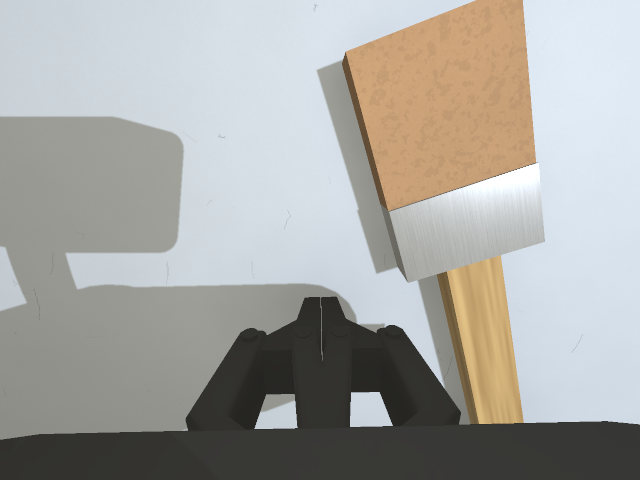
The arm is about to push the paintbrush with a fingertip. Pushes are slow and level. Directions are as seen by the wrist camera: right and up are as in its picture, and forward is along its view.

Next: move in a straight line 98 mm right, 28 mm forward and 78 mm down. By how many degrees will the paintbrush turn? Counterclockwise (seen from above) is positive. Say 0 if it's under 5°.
12

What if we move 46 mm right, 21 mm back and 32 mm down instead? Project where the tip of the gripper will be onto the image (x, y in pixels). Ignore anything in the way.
(476, 442)
